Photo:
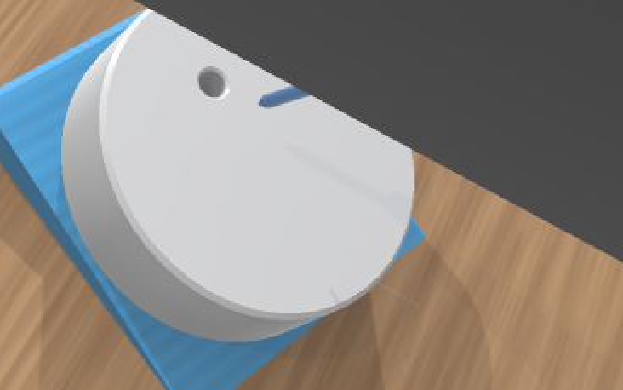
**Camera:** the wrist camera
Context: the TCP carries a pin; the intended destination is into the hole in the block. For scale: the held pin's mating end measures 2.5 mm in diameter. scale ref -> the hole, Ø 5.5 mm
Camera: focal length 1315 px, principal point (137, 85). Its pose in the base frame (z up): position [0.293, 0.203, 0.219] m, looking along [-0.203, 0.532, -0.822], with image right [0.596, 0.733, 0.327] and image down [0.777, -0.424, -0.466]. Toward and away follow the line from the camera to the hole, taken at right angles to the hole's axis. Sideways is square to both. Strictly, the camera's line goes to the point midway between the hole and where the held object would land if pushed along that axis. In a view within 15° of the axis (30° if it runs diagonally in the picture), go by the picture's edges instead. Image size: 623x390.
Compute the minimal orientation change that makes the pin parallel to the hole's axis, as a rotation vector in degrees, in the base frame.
[-12, -9, 1]
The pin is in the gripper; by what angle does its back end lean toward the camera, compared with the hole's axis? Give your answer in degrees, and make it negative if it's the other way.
13
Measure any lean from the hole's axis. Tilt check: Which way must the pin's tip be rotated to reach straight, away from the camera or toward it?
The tip must be rotated 13° toward the camera.
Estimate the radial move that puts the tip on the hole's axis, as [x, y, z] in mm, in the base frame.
[-8.1, 3.6, 1.0]
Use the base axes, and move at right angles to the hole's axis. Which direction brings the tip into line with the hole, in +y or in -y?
+y
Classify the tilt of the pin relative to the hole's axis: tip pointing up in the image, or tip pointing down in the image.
Up
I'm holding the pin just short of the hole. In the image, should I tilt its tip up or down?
Down
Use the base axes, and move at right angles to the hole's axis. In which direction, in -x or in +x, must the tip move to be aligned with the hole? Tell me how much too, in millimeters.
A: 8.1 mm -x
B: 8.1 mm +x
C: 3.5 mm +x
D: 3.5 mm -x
A
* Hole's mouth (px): (213, 83)
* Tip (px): (258, 104)
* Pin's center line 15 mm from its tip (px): (296, 92)
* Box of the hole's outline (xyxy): [200, 69, 226, 97]
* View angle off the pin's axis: 25 degrees
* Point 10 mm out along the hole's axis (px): (238, 62)
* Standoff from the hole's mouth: 12.9 mm
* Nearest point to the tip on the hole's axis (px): (246, 56)
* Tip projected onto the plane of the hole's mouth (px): (224, 129)
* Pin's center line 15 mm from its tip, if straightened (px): (302, 71)
